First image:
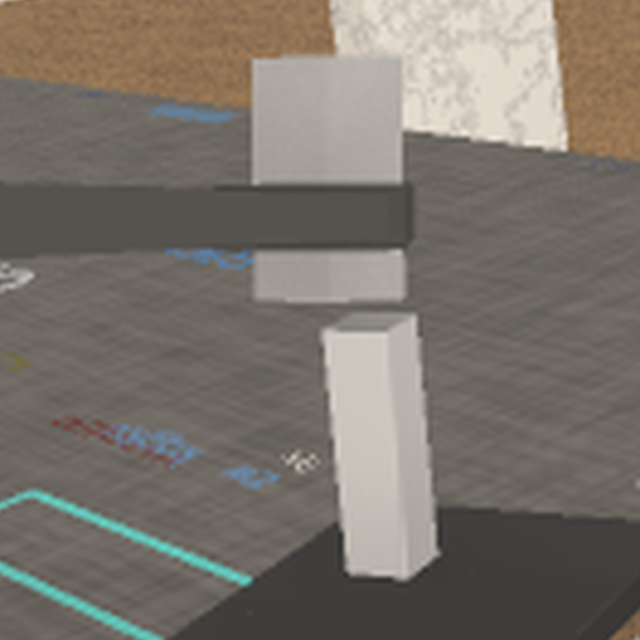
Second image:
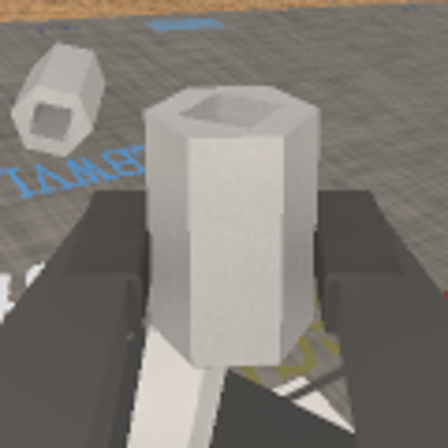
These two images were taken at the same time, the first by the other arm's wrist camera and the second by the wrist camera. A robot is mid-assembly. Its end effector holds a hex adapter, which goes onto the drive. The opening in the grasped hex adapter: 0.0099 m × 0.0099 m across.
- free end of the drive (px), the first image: (369, 322)
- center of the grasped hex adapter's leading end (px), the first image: (329, 298)
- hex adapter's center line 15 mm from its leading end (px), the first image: (328, 179)
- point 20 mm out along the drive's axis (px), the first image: (354, 170)
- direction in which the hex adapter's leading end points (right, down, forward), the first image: [0.01, 0.99, 0.10]
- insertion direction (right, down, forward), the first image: [0.11, 0.96, 0.27]
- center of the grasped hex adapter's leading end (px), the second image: (232, 323)
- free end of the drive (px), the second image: (193, 325)
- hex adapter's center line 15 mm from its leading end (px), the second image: (232, 220)
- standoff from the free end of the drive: 5 mm
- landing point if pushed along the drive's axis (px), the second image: (226, 352)
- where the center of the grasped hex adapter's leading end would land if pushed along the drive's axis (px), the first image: (333, 334)

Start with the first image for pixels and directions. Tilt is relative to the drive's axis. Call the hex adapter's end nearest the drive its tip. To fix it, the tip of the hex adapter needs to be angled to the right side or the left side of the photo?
It needs to be angled to the right side.

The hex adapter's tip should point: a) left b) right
b

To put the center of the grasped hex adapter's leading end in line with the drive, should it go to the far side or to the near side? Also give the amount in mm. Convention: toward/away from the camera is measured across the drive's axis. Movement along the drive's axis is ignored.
4 mm to the far side

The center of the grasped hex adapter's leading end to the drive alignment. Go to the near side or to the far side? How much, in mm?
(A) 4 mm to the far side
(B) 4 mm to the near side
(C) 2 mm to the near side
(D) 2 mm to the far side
A

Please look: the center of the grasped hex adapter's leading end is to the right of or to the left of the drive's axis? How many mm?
5 mm left

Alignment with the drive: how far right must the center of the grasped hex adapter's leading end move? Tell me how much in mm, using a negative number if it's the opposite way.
5

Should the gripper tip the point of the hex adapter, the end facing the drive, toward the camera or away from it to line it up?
Away from it

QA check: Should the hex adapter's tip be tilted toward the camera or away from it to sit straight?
The tip should be tilted 10.0° away from the camera.

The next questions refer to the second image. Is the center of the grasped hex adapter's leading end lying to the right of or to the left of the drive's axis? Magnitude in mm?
5 mm right

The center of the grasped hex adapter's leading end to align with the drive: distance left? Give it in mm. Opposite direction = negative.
5

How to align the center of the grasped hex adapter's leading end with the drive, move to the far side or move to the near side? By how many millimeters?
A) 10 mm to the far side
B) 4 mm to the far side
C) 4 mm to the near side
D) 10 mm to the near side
B
